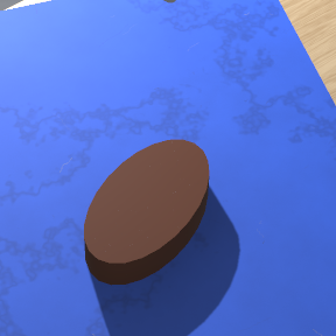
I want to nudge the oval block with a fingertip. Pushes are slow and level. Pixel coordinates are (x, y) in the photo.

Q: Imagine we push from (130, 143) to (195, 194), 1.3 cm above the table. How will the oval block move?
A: It slides, and turns clockwise by about 40° (seen from above).
